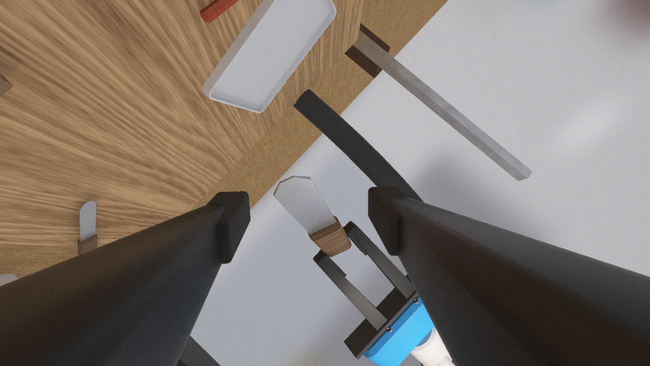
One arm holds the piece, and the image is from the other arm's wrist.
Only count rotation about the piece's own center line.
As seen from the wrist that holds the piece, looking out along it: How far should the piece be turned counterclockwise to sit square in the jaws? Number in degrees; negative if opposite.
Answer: -20.5
